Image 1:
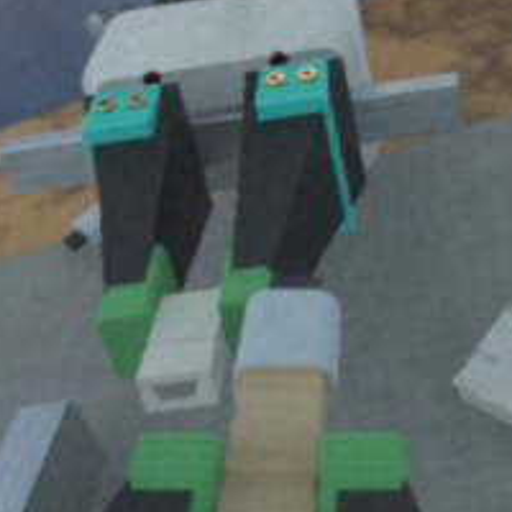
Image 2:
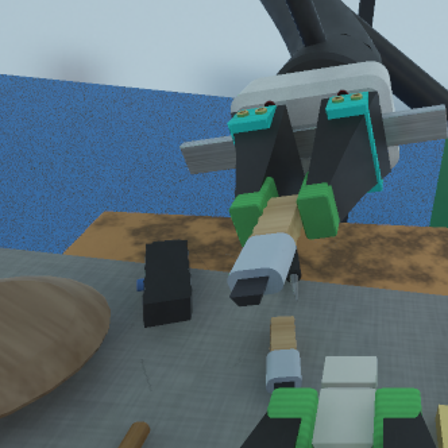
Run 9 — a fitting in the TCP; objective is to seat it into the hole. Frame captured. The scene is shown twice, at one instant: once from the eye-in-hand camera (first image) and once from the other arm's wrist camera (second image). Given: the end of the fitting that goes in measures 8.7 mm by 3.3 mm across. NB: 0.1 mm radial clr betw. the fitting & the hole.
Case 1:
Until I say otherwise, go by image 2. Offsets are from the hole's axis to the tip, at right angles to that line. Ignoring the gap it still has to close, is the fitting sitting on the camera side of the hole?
Yes

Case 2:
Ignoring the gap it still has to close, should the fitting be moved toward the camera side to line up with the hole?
No

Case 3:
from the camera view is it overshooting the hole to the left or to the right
to the left

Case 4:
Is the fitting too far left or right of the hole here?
left
